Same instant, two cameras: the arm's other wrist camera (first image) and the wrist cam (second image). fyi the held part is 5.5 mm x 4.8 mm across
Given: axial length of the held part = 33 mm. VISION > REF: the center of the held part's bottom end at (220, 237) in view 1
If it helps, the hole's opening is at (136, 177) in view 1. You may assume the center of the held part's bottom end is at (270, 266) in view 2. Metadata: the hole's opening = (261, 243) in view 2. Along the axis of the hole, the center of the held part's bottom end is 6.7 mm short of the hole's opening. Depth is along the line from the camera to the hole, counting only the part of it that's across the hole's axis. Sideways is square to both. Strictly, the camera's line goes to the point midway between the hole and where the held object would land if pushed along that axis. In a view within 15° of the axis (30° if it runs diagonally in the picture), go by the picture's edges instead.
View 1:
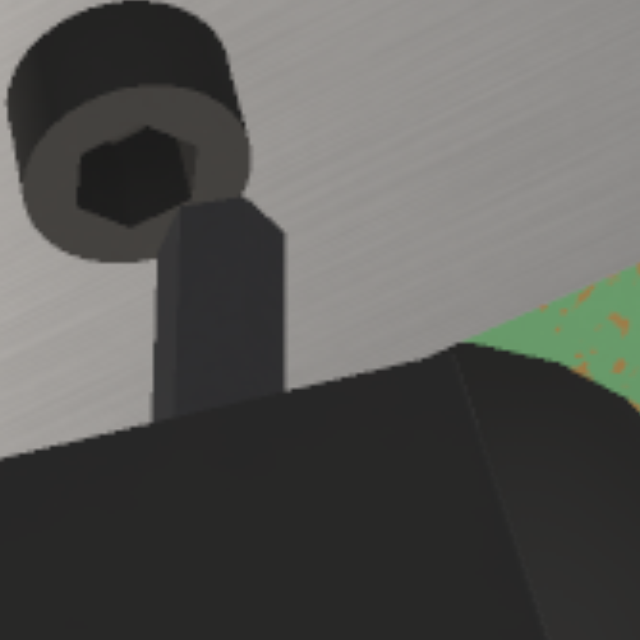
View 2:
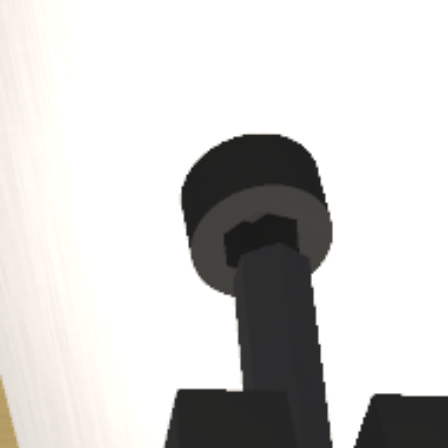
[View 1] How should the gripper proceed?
Tilt the held part's tail end 9° to the right, pivoting on its tip. Twist it 16° anticlockwise, as seen from its tail end. Move the held part 3 mm to the left and 1 mm further from the camera. Then push it straight in.
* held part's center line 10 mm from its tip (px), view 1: (218, 388)
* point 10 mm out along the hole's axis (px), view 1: (166, 316)
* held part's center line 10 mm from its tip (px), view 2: (282, 374)
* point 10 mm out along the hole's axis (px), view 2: (280, 329)
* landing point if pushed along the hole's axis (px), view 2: (257, 210)
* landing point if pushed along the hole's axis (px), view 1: (198, 145)
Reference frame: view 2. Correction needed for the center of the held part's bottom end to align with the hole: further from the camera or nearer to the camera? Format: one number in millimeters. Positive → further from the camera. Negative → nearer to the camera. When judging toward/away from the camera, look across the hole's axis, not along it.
3
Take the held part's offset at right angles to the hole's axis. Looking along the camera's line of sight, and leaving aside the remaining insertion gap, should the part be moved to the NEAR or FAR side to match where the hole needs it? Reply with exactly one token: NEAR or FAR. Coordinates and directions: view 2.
FAR
